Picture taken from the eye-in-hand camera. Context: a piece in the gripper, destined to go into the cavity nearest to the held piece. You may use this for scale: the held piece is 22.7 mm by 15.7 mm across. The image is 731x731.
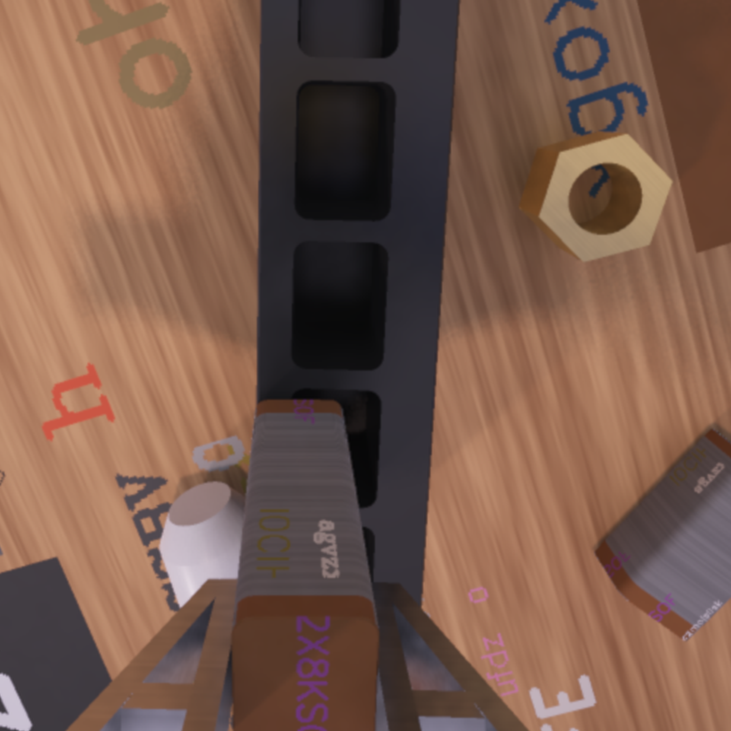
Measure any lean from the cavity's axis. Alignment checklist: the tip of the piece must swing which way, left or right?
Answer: right
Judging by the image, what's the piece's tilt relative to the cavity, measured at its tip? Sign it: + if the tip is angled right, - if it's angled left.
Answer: -2°
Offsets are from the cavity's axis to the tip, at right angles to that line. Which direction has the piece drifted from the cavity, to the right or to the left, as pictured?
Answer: It has drifted to the left.
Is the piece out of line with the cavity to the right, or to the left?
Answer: left
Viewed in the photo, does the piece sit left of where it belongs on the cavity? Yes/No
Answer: Yes
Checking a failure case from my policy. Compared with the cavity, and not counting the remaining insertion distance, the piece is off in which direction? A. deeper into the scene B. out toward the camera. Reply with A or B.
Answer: A
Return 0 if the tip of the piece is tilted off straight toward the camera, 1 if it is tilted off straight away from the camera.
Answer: 0
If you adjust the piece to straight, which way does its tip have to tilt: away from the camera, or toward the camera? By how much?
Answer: Away from the camera, 2 degrees
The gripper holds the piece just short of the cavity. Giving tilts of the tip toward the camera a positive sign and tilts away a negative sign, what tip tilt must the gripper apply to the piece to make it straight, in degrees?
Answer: -2°
